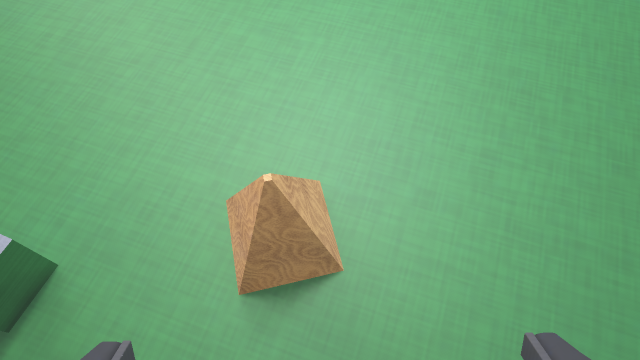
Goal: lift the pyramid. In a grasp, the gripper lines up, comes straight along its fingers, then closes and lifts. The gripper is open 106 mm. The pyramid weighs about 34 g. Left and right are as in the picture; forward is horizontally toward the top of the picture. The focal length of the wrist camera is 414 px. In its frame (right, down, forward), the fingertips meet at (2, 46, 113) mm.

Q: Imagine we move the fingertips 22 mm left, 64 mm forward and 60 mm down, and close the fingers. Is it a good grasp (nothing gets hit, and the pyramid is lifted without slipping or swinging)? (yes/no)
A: yes
